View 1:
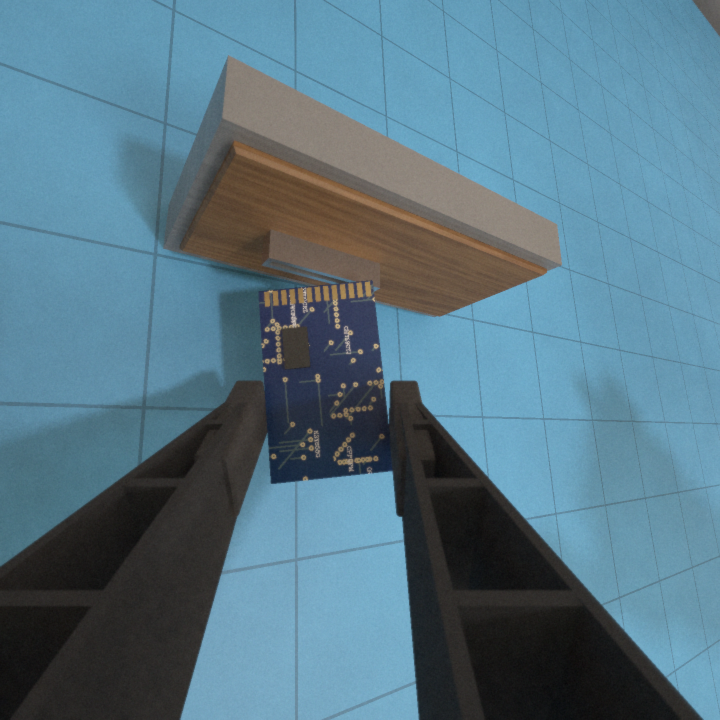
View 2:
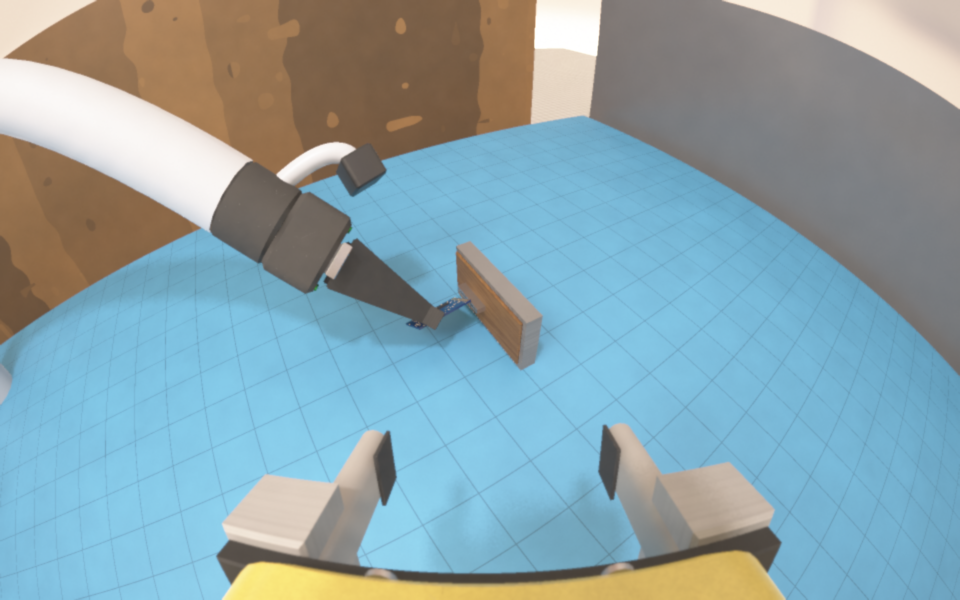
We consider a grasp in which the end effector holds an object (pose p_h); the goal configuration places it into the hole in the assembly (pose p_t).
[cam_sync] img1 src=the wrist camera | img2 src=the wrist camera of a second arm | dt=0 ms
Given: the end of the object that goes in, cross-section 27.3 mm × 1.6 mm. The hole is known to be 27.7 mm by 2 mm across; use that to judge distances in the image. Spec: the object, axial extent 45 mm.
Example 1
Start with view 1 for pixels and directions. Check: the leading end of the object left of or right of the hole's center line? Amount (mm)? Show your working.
Tip at [315, 286], hole at [324, 277]
Gap along the axis ≈ 2.9 mm
Pushed straight in, it lands at [316, 275]
Its miss has a component of 8.1 px left
Scale that way ≈ 4.15 px/mm
Offset = 8.1 / 4.15 = 2.0 mm
So: left, 2.0 mm

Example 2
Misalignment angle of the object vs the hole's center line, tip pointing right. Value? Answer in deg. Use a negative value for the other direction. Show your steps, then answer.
Tip at [315, 286]
30 mm back along its center line: [327, 411]
If it were straight, that would be at [312, 411]
The difference has a component of 14.9 px right
At about 4.46 px/mm, that's 14.9 / 4.46 = 3.3 mm
Its rear end leans asin(3.3 / 30) = 6° that way, so its tip points left
So: -6

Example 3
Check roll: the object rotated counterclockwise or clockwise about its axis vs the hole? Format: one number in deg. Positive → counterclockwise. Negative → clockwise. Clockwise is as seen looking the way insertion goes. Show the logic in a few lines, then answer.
Across its tip, its midline runs from [258, 292] to [372, 280]
Matched to the hole, that would run from [261, 280] to [362, 292]
So it's rolled about 34° counterclockwise
So: +34

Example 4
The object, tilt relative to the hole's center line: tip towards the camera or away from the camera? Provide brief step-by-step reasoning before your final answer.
Tip at [315, 286]
30 mm back along its center line: [327, 411]
If it were straight, that would be at [312, 411]
The difference has a component of 1.1 px away from the camera
At about 0.56 px/mm, that's 1.1 / 0.56 = 2.0 mm
Its rear end leans asin(2.0 / 30) = 4° that way, so its tip points towards the camera
So: towards
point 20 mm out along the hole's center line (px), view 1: [322, 356]
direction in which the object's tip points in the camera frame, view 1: [-0.10, -0.98, 0.17]
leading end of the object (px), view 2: [462, 299]
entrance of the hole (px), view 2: [467, 299]
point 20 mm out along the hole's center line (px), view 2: [443, 309]
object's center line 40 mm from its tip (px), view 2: [417, 323]
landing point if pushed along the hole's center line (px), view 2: [465, 297]
